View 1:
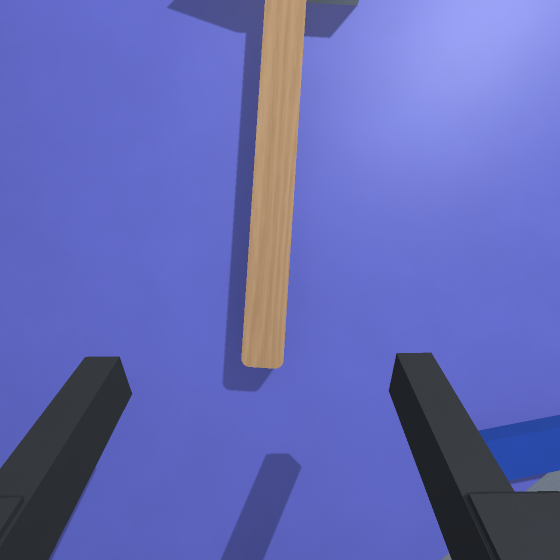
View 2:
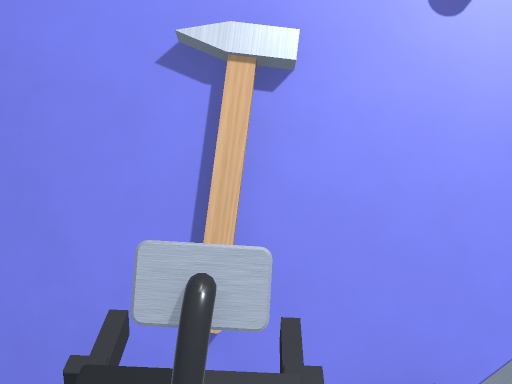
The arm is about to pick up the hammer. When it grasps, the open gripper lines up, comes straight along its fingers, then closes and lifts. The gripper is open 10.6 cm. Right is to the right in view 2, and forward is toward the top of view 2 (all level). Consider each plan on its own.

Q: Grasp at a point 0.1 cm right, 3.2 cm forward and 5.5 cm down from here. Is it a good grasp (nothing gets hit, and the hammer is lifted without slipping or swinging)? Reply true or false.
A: false

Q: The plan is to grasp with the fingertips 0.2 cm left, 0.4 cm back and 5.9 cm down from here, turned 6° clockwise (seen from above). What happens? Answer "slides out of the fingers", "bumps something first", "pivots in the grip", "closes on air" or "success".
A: pivots in the grip

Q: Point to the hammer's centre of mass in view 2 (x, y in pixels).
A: (245, 62)
